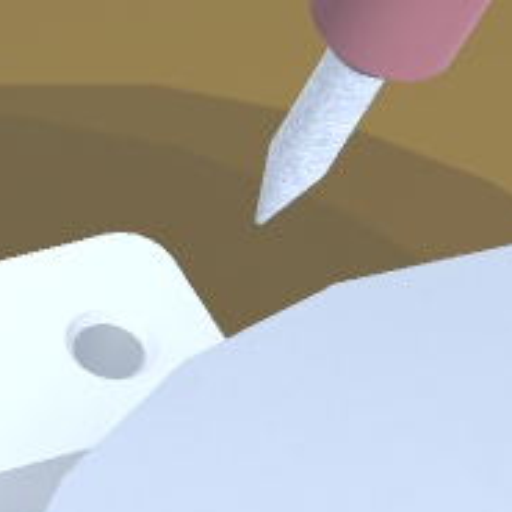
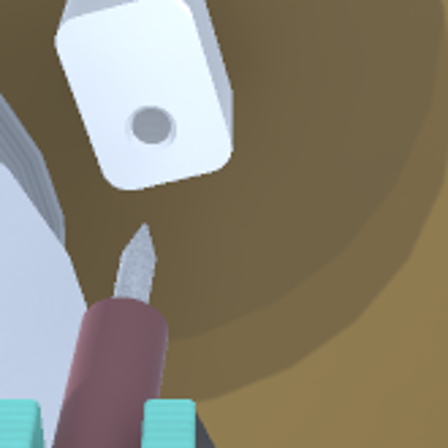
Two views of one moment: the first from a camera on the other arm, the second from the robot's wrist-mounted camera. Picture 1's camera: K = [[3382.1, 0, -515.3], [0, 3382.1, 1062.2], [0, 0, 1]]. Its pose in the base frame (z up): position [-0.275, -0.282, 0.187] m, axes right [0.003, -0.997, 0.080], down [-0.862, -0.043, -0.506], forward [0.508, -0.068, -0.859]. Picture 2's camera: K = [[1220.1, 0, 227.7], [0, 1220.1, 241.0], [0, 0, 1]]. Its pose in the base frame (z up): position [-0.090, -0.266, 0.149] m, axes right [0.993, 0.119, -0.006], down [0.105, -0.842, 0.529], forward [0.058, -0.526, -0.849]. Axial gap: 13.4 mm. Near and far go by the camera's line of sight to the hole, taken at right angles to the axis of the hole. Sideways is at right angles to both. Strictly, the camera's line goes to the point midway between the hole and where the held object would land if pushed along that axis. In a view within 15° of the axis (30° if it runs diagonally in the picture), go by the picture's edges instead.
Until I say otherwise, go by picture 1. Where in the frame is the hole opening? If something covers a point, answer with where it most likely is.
(111,343)
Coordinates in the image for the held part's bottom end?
(259,220)
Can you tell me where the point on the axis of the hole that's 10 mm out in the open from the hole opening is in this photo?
(143,252)
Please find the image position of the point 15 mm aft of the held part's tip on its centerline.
(346,79)
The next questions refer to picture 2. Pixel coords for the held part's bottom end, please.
(144,225)
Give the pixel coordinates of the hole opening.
(150,129)
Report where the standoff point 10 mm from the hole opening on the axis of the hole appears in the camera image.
(146,162)
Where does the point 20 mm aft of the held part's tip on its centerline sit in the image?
(125,325)
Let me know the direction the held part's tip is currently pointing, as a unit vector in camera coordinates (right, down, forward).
[0.07, -0.63, 0.77]
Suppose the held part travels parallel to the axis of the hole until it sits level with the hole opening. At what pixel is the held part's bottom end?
(150,178)
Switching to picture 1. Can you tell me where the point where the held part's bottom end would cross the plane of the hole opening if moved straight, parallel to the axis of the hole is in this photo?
(212,343)
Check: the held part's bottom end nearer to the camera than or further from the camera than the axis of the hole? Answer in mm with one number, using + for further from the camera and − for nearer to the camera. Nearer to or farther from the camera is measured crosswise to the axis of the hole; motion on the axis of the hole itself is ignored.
3.5
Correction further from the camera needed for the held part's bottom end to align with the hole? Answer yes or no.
no
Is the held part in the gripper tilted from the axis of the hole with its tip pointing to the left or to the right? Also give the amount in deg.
left, 8 degrees
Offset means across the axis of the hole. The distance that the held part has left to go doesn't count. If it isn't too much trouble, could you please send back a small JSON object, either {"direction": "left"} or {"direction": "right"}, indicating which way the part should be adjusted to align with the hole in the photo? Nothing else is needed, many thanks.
{"direction": "left"}
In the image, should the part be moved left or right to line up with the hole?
Left
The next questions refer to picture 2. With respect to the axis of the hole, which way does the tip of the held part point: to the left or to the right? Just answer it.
right
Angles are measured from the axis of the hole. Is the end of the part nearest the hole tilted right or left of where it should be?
right
